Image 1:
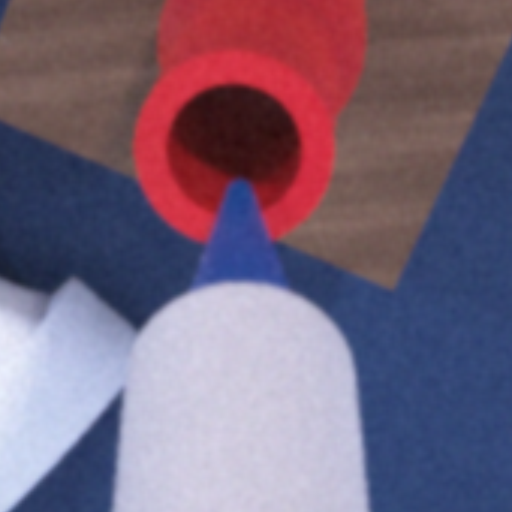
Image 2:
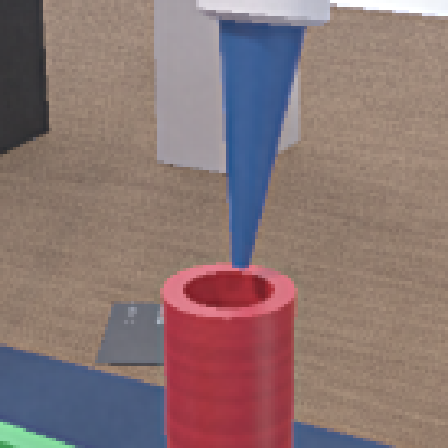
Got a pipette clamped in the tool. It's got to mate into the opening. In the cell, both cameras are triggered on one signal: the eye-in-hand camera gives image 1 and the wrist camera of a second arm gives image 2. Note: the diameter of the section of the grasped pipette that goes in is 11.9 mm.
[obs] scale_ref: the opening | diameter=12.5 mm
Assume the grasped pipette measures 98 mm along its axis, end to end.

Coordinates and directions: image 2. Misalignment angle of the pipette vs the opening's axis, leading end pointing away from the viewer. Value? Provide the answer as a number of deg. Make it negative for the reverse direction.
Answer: -12
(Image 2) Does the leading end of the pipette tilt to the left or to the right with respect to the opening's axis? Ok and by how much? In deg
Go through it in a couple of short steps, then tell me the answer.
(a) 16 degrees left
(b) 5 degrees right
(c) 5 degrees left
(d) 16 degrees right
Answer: Leading end at [240, 267]
30 mm back along its center line: [260, 46]
If it were straight, that would be at [239, 52]
The difference has a component of 21.2 px to the right
At about 7.66 px/mm, that's 21.2 / 7.66 = 2.8 mm
Its tail end leans asin(2.8 / 30) = 5° that way, so its leading end points to the left
Answer: c
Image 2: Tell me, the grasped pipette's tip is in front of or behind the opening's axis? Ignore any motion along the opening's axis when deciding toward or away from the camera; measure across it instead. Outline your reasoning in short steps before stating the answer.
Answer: Image 2: leading end at [240, 267], opening at [228, 289]
Image 1: leading end at [239, 191], opening at [234, 150]
Let g be the gap along the axis, d the offset away from image 2's camera, and s the offset to the right in image 2
s ≈ 1.6 mm
In image 2 it looks 3.1 mm out along the axis: 0.91 g + 0.41 d = 3.1
In image 1 it looks 1.4 mm across the axis (right is positive): 0.79 d - 0.61 s = 1.4
Solving: g = 2.1 mm, d = 3.0 mm
Answer: behind
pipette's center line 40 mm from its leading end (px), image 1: [240, 423]
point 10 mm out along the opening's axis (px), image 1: [228, 174]
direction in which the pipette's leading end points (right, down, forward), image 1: [-0.06, -0.47, 0.88]
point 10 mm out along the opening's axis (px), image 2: [228, 221]
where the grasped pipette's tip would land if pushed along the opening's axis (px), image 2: [240, 280]
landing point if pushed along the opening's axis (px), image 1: [240, 186]
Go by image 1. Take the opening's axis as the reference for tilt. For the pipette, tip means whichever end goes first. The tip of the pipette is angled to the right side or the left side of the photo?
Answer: It is angled to the left side.
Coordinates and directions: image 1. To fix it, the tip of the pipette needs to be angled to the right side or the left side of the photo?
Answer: It needs to be angled to the right side.
